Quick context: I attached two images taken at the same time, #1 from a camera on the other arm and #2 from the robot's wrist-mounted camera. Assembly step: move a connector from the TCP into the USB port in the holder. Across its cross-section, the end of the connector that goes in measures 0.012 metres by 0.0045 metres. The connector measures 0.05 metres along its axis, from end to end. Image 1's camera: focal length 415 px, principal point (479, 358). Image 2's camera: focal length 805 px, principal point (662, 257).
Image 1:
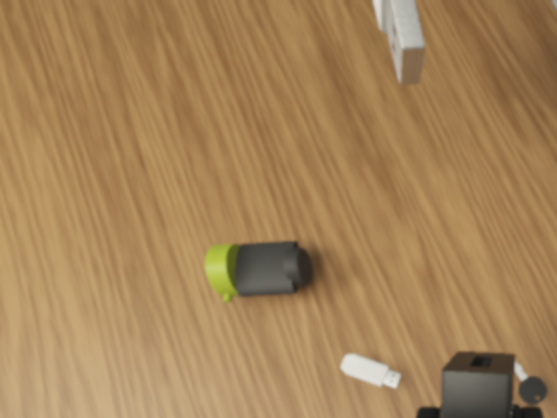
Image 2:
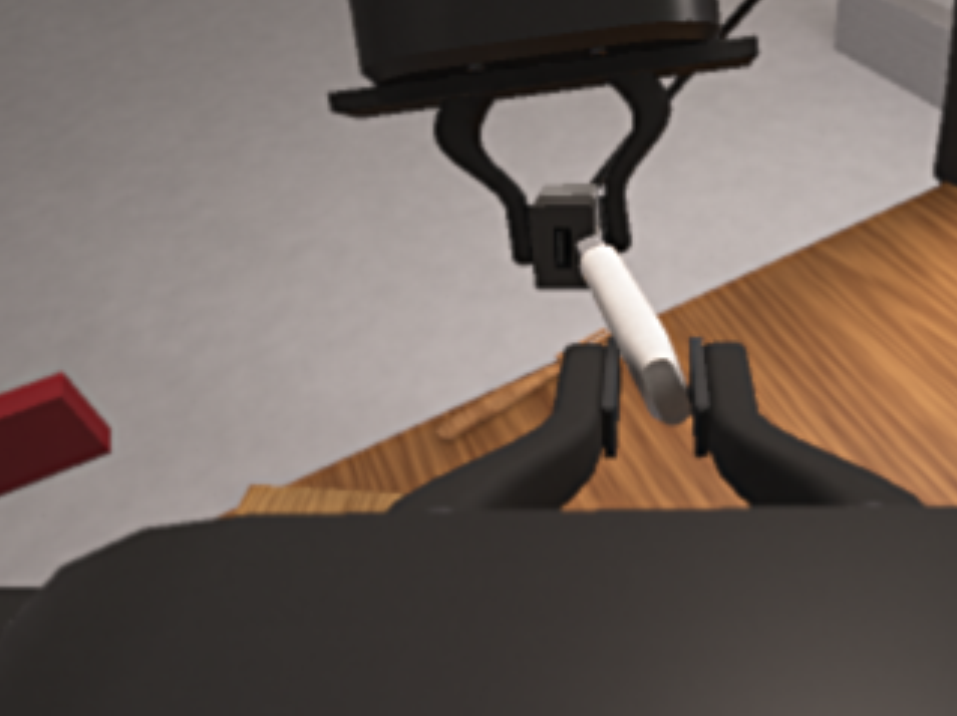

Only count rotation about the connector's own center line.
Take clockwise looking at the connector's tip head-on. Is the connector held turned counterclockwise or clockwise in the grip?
clockwise
